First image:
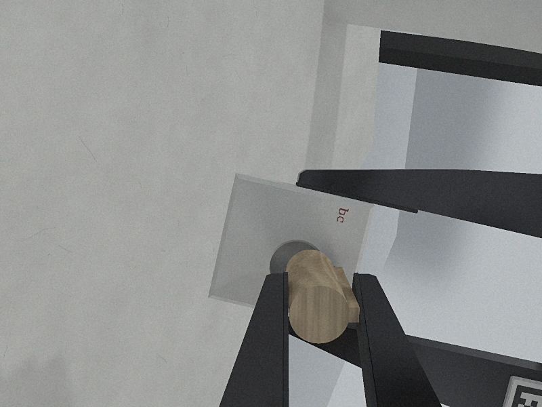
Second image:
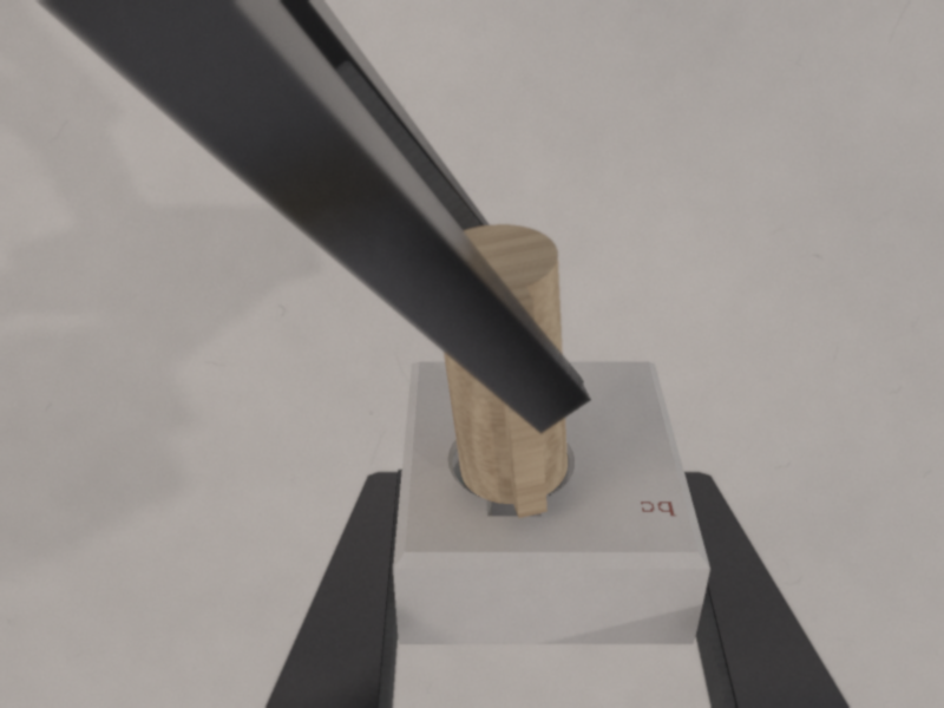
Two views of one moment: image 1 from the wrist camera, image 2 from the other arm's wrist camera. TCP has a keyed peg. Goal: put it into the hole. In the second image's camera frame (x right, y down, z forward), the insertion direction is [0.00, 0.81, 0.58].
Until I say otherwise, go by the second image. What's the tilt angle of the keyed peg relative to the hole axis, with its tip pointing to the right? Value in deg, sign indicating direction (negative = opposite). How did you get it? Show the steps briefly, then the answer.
Tip at x=513, y=463
30 mm back along its center line: x=496, y=276
If it were straight, that would be at x=520, y=269
The difference has a component of 24.2 px to the left
At about 8.75 px/mm, that's 24.2 / 8.75 = 2.8 mm
Its rear end leans asin(2.8 / 30) = 5° that way, so its tip points to the right
So: +5

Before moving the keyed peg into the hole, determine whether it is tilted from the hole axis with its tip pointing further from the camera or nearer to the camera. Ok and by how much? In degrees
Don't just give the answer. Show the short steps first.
If it were straight, the keyed peg would be seen about 48° from end-on
It's seen about 45° from end-on
Its rear end leans 48 - 45 = 3° nearer to the camera, so its tip points further from the camera
So: further, 3°

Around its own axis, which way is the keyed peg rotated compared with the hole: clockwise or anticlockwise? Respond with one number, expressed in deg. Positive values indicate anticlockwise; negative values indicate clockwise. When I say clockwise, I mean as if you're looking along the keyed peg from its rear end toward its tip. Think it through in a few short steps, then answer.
Across its tip, its midline runs from x=462, y=475 to x=564, y=452
Matched to the hole, that would run from x=460, y=467 to x=567, y=460
So it's rolled about 13° anticlockwise
So: +13

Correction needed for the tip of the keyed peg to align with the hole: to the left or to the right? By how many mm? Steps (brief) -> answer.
Tip at x=513, y=463, hole at x=511, y=458
Gap along the axis ≈ 2.6 mm
Pushed straight in, it lands at x=513, y=478
Its miss has a component of 2.7 px to the right
Scale that way ≈ 7.32 px/mm
Offset = 2.7 / 7.32 = 0.4 mm
So: left, 0.4 mm

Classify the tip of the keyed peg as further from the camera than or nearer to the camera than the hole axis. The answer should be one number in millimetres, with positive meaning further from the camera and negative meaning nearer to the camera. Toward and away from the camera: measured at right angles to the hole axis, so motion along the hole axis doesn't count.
-3.9
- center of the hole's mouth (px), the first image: x=296, y=268
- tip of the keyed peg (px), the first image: x=309, y=273
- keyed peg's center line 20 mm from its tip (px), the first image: x=315, y=296
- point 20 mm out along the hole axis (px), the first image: x=297, y=283
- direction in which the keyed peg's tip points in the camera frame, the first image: [0.00, -0.18, 0.98]
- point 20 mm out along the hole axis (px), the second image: x=515, y=339
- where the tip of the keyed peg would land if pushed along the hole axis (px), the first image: x=309, y=271
